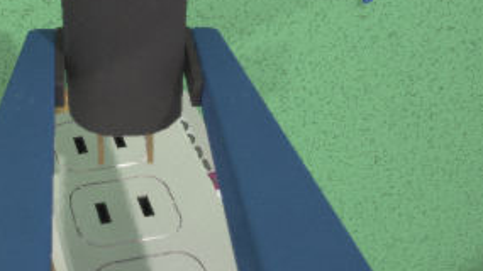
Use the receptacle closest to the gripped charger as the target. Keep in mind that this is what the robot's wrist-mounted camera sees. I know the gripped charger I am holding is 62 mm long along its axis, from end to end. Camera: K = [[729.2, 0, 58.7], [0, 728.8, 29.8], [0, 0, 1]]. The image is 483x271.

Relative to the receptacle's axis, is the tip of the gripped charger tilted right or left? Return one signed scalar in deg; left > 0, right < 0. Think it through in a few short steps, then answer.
Tip at [125, 156]
30 mm back along its center line: [124, 67]
If it were straight, that would be at [129, 65]
The difference has a component of 4.9 px left
At about 4.15 px/mm, that's 4.9 / 4.15 = 1.2 mm
Its back end leans asin(1.2 / 30) = 2° that way, so its tip points right
So: -2
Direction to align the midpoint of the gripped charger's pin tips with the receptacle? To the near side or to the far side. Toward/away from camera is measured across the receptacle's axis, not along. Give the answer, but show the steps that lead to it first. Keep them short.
Tip at [125, 156], receptacle at [124, 209]
Gap along the axis ≈ 24.7 mm
Pushed straight in, it lands at [122, 221]
Its miss has a component of 11.9 px to the near side
Scale that way ≈ 2.65 px/mm
Offset = 11.9 / 2.65 = 4.5 mm
So: Far side
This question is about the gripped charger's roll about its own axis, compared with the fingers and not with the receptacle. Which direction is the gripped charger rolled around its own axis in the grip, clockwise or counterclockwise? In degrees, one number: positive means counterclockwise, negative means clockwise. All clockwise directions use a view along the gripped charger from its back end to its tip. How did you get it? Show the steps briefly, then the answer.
Across its tip, its midline runs from [98, 157] to [152, 155]
Square in the fingers, that would run from [98, 157] to [152, 155]
So it's rolled about 0°
So: 0
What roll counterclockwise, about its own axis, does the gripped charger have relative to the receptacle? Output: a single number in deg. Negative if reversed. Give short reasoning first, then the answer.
Across its tip, its midline runs from [98, 157] to [152, 155]
Matched to the receptacle, that would run from [99, 161] to [150, 151]
So it's rolled about 12° clockwise
So: -12
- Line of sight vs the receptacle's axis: 43 degrees
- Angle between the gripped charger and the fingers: 89 degrees
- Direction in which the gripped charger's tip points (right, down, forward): [0.06, 0.82, 0.57]
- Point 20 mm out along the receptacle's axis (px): [126, 158]
